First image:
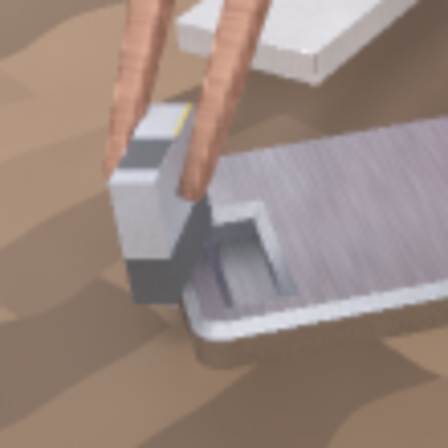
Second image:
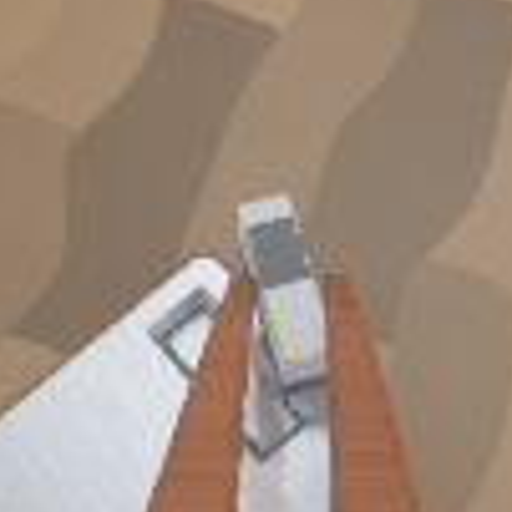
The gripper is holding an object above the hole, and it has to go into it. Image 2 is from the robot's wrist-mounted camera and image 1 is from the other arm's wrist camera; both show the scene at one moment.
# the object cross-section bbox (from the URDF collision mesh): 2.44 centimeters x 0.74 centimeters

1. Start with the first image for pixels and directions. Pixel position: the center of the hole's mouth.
(244, 251)
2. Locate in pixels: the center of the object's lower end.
(175, 262)
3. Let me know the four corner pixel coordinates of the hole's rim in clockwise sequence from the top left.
(206, 216), (252, 207), (285, 289), (235, 299)
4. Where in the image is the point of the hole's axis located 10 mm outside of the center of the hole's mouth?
(239, 200)
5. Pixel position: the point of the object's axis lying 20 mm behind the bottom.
(154, 156)
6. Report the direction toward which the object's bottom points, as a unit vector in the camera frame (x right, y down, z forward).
[0.14, 0.84, 0.52]
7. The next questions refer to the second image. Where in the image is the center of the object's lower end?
(282, 319)
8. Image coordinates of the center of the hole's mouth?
(230, 373)
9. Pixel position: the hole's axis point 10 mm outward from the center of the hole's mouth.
(224, 357)
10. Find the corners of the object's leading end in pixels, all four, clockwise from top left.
(239, 256), (283, 244), (326, 385), (281, 398)
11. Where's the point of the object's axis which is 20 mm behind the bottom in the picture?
(285, 281)
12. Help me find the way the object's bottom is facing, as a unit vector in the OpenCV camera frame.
[-0.04, 0.36, 0.93]
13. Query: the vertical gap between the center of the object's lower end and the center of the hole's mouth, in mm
1 mm
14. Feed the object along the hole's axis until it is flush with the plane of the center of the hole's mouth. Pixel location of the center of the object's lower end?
(283, 321)
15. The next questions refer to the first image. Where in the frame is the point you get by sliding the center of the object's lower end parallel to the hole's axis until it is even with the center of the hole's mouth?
(175, 267)
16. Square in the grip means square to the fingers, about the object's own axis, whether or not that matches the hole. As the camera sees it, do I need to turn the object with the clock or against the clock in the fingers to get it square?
with
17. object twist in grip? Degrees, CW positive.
-17°
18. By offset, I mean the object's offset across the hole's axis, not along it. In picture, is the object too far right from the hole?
No
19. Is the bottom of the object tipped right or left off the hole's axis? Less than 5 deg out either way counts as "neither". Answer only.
neither
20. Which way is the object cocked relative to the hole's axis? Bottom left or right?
Right
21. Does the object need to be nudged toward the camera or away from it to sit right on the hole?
Away from it
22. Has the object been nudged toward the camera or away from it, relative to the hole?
Toward it
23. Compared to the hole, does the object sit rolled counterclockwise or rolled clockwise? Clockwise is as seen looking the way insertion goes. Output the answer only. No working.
Clockwise
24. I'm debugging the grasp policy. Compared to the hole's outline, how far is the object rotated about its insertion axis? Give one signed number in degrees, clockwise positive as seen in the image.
24°
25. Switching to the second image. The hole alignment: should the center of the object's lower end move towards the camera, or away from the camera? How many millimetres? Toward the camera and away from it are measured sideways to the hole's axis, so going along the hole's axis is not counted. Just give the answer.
Towards, 6 mm
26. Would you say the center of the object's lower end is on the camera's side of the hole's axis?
No
